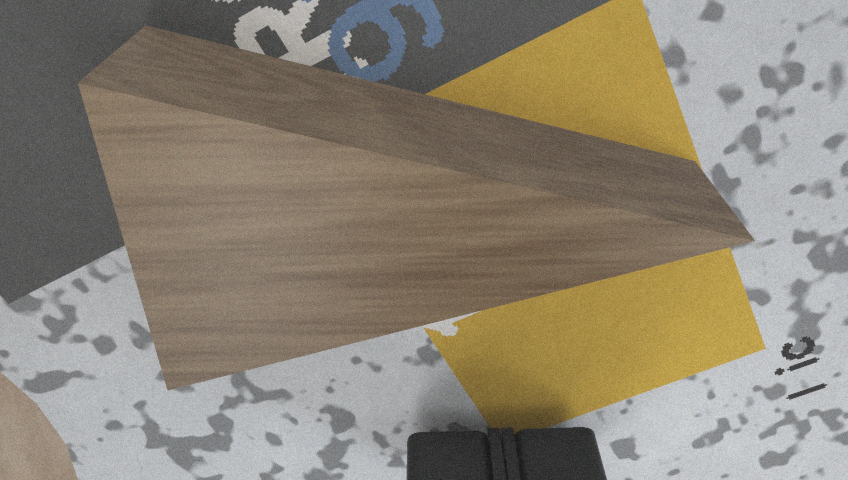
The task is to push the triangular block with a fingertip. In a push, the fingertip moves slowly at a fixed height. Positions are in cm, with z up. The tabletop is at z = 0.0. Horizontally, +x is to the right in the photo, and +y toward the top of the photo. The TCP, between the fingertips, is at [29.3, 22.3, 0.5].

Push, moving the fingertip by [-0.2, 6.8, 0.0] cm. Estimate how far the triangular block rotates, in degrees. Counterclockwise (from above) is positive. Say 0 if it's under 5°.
53
